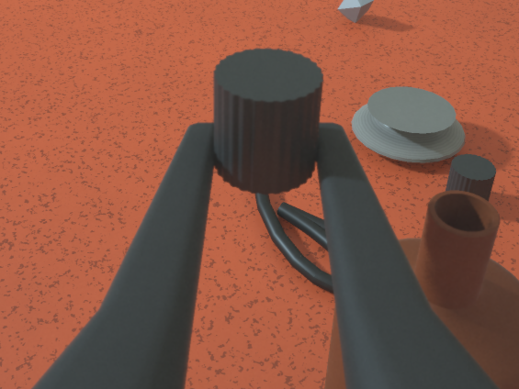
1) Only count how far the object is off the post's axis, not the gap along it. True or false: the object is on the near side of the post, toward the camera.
True

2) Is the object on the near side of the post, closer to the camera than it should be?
Yes

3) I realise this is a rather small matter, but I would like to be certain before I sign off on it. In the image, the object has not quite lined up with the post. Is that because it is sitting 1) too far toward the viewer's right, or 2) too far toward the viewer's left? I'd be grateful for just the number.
2
